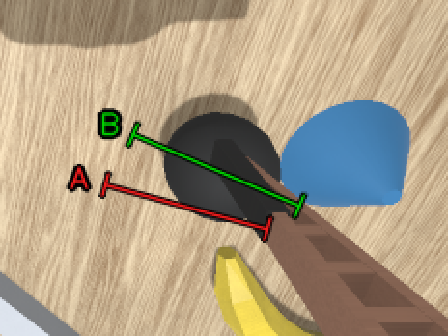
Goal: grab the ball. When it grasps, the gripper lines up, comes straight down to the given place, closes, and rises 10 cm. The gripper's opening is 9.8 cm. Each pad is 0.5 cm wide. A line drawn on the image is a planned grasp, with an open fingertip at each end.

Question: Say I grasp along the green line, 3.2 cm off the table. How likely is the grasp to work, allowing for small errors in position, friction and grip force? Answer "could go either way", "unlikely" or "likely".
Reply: likely
